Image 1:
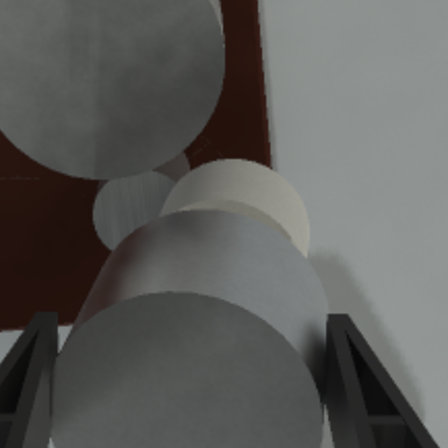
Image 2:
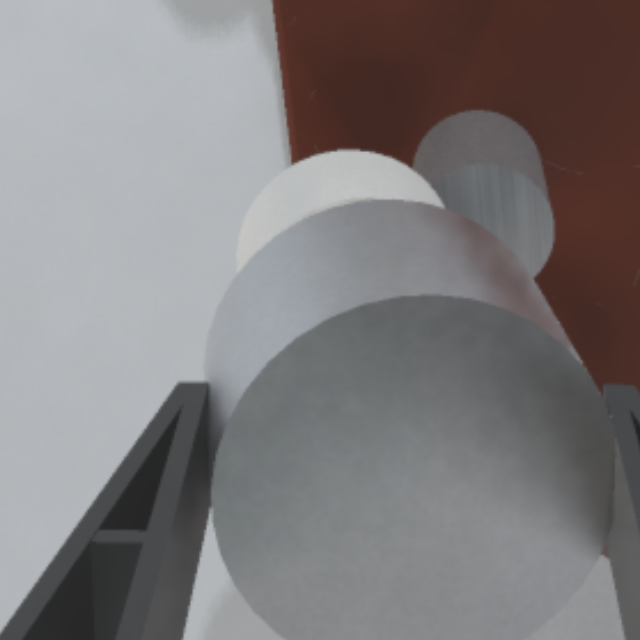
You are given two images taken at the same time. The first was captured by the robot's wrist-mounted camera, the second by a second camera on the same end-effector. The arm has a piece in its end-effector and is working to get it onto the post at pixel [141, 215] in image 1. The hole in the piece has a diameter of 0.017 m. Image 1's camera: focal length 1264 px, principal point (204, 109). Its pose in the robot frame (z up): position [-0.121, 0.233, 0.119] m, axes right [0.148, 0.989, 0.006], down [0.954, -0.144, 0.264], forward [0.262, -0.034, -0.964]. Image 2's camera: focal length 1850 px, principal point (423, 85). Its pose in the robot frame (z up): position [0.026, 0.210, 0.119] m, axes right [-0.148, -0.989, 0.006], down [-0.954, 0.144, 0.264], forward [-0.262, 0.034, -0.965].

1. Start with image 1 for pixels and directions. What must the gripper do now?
Swing the piece's back end 8° right, pivoting on its leading end. Move the piece 15.9 mm left and 0.6 mm away from the camera. Then push it straight on.
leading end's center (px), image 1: (234, 228)
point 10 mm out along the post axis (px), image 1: (138, 236)
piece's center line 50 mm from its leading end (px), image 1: (194, 377)
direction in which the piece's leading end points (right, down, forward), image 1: [0.13, -0.29, 0.95]
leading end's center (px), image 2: (346, 254)
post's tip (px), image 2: (483, 231)
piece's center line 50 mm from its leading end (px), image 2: (402, 437)
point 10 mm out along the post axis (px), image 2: (486, 261)
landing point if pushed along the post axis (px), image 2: (348, 233)
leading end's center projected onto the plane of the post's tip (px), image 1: (233, 214)
